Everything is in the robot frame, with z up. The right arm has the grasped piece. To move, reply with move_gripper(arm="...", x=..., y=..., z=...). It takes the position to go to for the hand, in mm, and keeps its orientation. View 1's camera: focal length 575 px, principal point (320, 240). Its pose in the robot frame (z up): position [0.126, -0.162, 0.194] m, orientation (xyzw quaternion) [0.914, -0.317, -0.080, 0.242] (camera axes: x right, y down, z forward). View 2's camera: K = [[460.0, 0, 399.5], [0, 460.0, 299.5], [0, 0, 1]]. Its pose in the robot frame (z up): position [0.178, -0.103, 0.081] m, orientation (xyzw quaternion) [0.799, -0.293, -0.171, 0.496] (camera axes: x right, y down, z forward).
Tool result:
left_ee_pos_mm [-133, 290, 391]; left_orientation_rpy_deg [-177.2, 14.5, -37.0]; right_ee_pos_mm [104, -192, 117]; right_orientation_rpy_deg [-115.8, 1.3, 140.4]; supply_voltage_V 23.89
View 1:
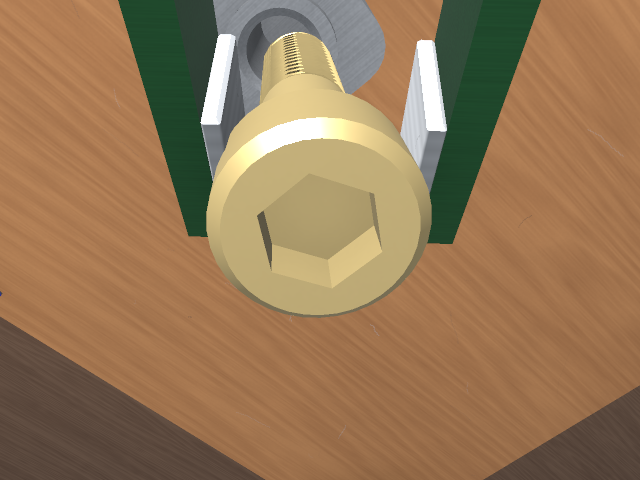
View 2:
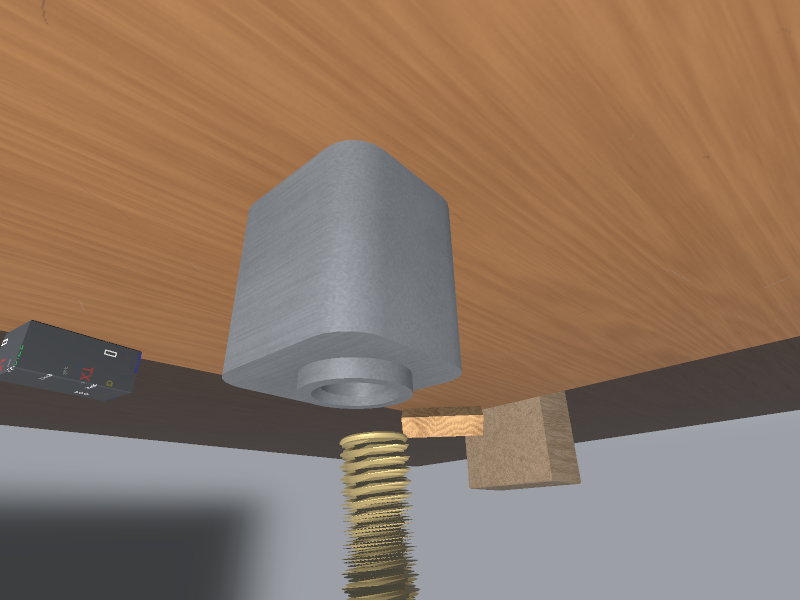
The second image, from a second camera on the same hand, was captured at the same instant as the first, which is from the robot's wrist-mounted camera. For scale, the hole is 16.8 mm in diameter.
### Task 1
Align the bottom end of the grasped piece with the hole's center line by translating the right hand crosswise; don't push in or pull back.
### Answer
move_gripper(arm="right", x=101, y=-189, z=117)

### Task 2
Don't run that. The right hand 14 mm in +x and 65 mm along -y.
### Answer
move_gripper(arm="right", x=118, y=-257, z=117)
